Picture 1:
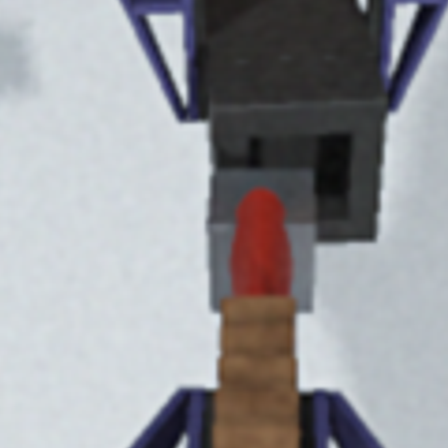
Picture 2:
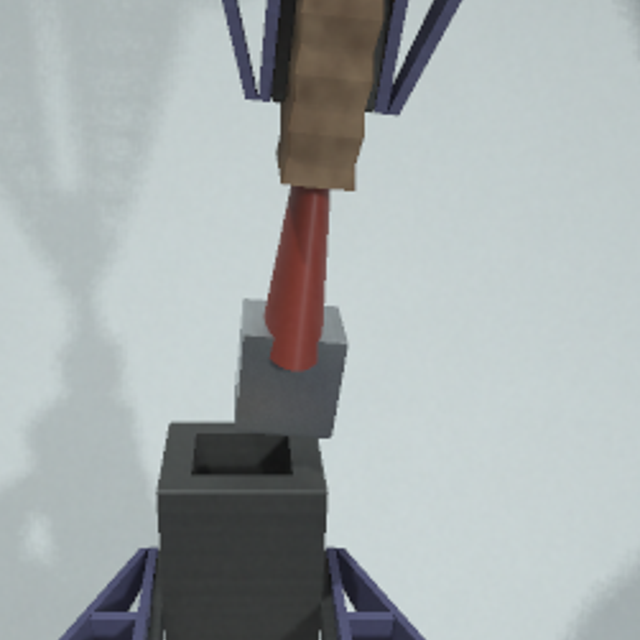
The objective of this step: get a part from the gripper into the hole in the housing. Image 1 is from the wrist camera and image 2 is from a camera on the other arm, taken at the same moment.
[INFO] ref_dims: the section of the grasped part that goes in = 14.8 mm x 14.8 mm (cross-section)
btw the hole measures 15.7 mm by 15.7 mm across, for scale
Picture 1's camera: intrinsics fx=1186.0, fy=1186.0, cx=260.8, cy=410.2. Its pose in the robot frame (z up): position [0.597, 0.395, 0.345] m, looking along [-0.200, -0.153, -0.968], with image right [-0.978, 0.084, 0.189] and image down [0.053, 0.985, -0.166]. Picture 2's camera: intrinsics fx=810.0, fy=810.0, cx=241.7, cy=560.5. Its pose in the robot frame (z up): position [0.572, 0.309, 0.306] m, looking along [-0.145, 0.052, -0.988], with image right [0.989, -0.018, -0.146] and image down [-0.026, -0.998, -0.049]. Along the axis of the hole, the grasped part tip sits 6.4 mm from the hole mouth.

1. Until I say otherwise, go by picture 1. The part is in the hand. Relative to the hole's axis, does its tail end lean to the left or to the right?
Left
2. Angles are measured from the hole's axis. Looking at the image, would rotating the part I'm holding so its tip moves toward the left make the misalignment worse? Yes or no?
No
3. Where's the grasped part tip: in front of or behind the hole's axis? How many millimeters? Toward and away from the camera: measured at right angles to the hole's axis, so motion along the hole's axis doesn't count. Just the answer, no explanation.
0 mm
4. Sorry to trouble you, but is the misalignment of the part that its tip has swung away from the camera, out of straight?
Yes
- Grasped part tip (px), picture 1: (262, 211)
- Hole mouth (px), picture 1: (299, 179)
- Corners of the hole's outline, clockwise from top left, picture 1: (247, 137), (353, 132), (348, 219), (248, 224)
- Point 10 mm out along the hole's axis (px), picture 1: (306, 218)
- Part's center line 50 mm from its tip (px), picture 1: (258, 437)
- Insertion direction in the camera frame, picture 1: [-0.08, -0.70, 0.70]
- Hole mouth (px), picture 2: (242, 453)
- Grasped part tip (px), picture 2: (281, 414)
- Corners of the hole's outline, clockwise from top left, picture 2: (196, 433), (288, 433), (293, 475), (191, 475)
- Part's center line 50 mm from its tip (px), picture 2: (329, 43)
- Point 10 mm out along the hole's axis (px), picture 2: (242, 394)
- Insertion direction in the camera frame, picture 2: [0.00, 0.84, 0.55]
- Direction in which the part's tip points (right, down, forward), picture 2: [-0.09, 0.79, 0.60]
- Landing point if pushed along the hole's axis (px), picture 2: (280, 450)
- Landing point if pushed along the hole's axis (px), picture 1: (259, 186)
